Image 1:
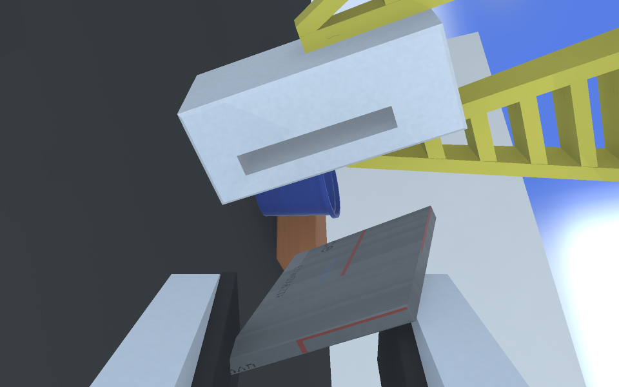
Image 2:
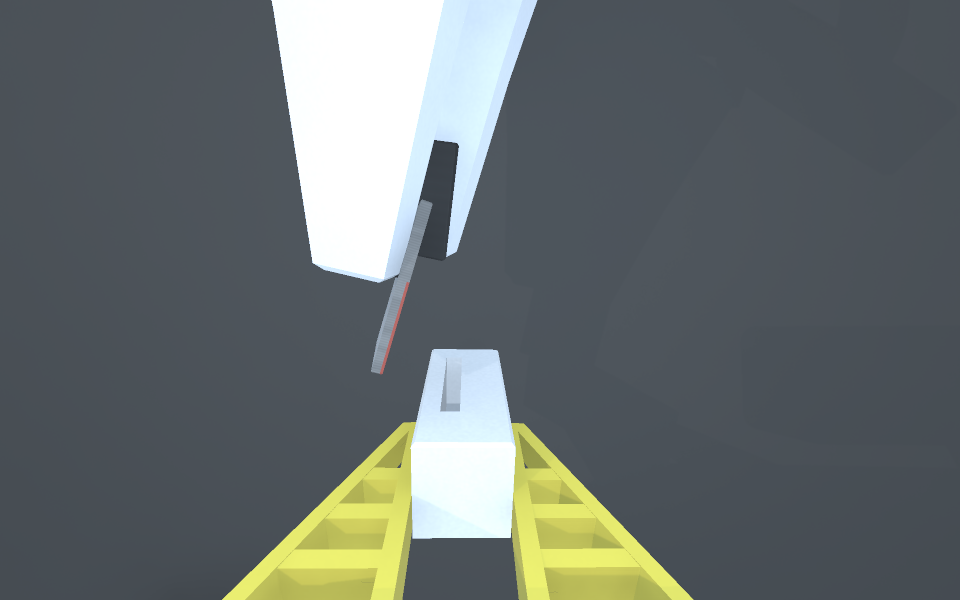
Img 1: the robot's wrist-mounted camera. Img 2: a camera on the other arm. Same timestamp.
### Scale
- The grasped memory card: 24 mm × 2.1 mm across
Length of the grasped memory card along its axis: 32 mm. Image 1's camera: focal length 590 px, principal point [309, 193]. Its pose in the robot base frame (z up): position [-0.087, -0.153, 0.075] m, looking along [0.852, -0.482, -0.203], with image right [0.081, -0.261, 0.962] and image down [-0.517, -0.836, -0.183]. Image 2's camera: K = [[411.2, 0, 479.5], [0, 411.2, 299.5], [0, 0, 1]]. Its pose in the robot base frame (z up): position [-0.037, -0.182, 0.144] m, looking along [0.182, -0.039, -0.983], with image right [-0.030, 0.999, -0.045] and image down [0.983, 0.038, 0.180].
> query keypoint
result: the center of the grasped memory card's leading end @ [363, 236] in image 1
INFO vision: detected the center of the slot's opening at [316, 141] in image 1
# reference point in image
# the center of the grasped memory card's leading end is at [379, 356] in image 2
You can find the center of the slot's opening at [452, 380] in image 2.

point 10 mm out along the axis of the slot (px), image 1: [316, 171]
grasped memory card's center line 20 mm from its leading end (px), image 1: [335, 293]
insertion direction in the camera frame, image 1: [0.00, -0.50, 0.87]
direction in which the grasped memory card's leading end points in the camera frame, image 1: [0.26, -0.30, 0.92]
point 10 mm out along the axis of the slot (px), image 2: [452, 338]
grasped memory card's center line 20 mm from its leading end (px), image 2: [406, 264]
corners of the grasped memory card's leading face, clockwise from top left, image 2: [376, 341], [385, 344], [382, 374], [370, 372]
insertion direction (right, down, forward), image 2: [-0.03, 0.96, 0.26]
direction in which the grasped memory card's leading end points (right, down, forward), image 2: [-0.29, 0.95, 0.06]
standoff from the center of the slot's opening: 6.7 mm
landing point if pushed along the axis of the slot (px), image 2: [380, 385]
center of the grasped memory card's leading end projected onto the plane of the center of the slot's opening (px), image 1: [359, 214]

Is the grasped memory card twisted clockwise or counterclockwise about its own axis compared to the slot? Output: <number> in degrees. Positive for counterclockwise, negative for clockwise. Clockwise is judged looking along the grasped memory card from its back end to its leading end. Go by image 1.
9

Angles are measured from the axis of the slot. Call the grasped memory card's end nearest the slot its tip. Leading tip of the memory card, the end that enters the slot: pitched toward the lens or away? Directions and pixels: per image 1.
Away

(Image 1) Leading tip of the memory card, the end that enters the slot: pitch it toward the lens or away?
Toward the lens

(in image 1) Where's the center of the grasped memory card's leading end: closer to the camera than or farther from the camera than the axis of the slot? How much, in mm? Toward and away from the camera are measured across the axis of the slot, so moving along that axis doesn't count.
14.2 mm farther

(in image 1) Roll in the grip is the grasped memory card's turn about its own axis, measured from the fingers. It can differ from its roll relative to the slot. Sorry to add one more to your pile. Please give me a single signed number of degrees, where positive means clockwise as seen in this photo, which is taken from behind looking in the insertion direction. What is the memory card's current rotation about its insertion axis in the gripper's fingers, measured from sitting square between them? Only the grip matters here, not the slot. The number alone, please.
-26

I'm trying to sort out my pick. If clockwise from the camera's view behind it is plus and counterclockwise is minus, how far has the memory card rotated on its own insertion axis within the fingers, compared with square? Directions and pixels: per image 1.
-26°

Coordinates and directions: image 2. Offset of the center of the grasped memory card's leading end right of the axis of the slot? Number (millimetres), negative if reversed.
-15.4

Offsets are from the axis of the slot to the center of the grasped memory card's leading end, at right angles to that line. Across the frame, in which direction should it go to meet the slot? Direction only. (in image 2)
right
